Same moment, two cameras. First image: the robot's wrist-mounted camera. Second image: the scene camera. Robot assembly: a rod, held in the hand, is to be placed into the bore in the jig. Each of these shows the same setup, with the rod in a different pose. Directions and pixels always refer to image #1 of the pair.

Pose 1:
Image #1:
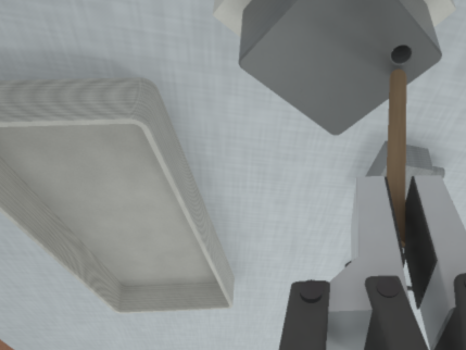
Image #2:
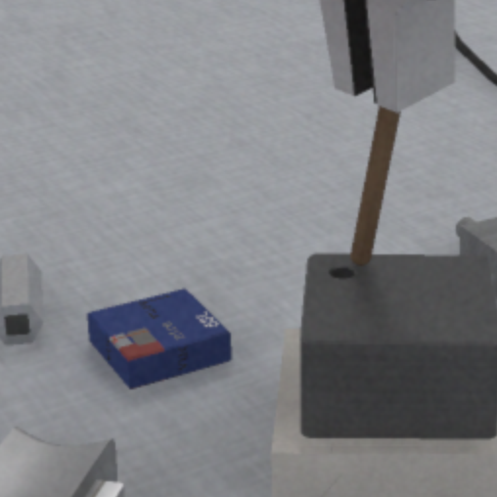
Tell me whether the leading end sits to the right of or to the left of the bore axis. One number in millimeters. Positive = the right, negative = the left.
-2.1
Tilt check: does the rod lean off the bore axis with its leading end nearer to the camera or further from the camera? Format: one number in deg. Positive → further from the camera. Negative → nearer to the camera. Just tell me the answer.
-2
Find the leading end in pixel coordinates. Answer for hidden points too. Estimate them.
(398,72)

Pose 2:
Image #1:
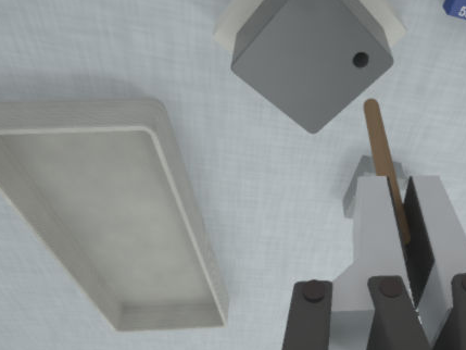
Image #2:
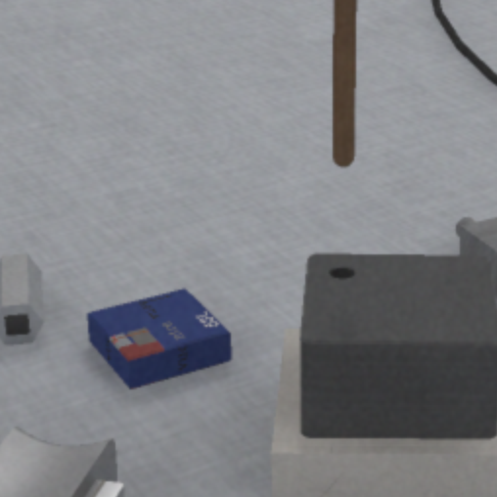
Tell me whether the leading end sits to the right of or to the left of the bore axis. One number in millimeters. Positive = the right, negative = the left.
0.0
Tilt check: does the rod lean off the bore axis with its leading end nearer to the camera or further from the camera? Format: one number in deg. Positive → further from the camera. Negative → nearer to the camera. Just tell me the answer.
0
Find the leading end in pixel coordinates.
(370,102)

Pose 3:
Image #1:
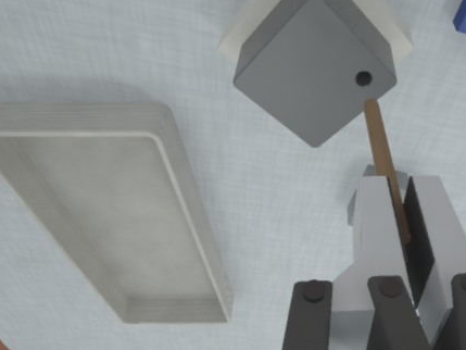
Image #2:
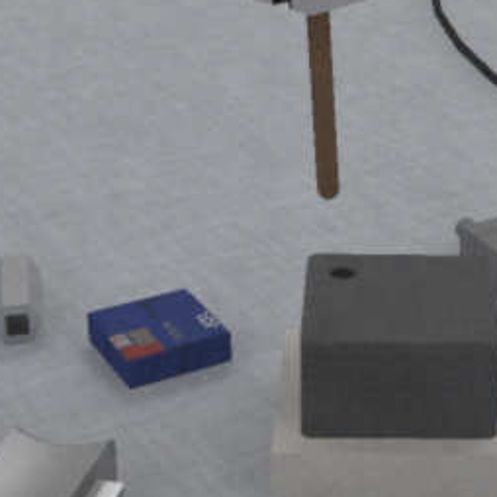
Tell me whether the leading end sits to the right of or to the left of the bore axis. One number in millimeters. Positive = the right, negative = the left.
1.4
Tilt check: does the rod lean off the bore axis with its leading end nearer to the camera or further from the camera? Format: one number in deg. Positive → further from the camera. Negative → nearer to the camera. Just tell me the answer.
1
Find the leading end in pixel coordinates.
(370,102)
